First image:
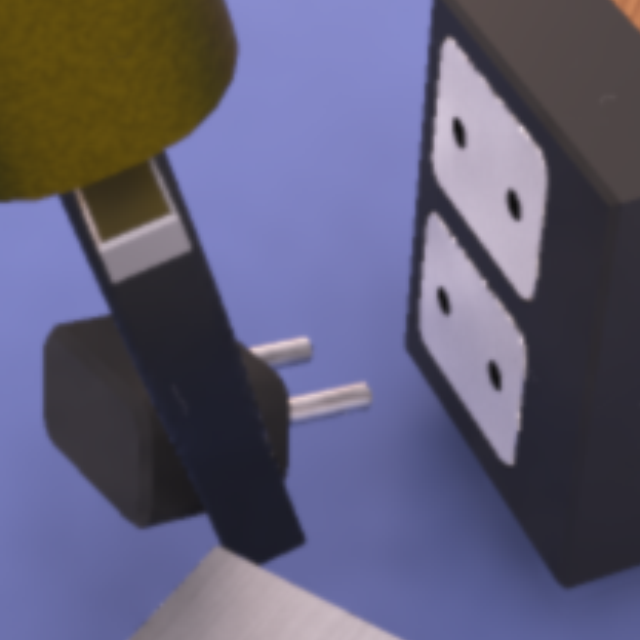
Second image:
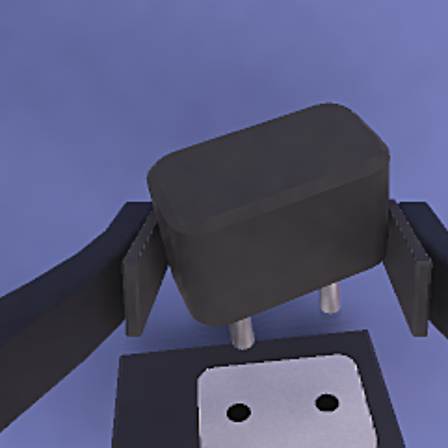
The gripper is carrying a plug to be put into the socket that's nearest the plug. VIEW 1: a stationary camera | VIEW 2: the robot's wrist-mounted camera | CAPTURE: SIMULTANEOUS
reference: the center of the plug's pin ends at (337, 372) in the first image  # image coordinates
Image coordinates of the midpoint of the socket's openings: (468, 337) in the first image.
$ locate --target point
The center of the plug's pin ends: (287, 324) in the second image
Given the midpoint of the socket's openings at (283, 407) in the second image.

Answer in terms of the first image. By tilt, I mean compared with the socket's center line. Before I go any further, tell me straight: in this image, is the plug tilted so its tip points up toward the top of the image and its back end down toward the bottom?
No
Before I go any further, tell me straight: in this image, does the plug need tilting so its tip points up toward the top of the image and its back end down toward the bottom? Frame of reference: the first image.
Yes
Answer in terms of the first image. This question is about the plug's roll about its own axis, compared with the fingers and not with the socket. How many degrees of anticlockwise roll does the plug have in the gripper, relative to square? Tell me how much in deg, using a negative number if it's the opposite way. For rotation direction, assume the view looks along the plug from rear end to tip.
24
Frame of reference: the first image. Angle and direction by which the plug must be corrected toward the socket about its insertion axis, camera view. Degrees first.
17° clockwise
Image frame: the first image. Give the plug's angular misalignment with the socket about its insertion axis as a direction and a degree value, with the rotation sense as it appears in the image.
anticlockwise 17 deg
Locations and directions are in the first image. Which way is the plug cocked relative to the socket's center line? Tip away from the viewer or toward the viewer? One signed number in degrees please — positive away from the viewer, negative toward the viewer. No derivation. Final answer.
9
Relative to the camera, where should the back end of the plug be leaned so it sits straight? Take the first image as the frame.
Away from the camera
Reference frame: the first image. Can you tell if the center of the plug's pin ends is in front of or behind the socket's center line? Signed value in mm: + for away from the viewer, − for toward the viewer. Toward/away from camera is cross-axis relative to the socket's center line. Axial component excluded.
2.2
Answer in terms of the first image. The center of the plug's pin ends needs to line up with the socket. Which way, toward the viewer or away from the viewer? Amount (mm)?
2.2 mm toward
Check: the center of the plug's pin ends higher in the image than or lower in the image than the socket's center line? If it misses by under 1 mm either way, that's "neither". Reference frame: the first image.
neither
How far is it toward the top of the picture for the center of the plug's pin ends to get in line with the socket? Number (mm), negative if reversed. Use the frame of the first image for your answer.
-0.4
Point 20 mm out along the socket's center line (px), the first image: (355, 369)
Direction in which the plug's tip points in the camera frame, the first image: [0.83, -0.10, 0.54]
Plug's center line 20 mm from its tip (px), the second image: (278, 254)
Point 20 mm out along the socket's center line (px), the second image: (280, 338)
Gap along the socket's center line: 22.4 mm
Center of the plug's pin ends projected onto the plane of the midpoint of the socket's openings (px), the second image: (290, 402)
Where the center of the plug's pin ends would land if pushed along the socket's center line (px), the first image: (463, 336)
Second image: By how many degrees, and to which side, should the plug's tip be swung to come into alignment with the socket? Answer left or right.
3 degrees, left
